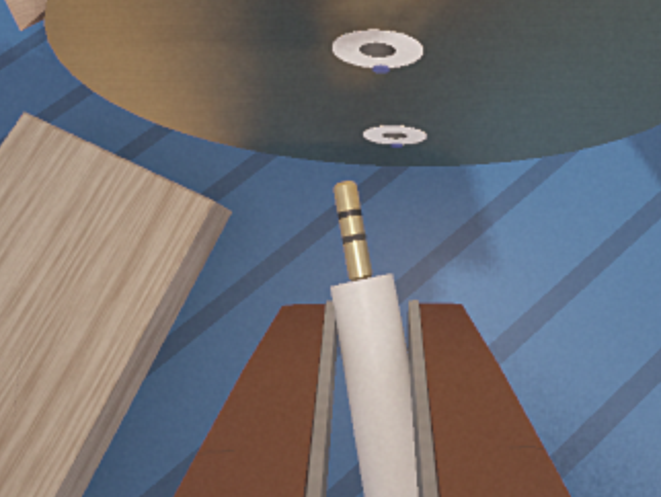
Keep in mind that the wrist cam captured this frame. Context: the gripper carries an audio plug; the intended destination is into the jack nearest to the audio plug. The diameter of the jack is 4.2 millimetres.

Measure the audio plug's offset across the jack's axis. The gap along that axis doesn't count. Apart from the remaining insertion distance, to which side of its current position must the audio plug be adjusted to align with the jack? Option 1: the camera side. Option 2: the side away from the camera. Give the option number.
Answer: 2
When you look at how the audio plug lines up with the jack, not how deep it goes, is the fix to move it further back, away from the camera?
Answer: Yes
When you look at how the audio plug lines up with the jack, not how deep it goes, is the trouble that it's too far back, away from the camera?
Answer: No
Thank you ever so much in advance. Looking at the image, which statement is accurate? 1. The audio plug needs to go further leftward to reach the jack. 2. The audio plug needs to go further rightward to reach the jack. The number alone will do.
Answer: 2
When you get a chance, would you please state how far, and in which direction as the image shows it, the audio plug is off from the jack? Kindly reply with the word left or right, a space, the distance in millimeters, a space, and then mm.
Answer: left 7.5 mm
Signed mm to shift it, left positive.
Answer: -7.5 mm
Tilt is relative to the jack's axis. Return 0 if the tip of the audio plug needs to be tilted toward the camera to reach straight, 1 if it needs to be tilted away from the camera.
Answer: 1
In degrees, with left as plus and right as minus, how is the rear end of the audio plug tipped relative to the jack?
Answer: -14°
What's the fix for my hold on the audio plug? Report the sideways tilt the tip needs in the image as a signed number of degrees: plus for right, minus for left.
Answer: 14°
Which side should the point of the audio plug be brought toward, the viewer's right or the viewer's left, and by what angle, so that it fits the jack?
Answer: The viewer's right, 14°
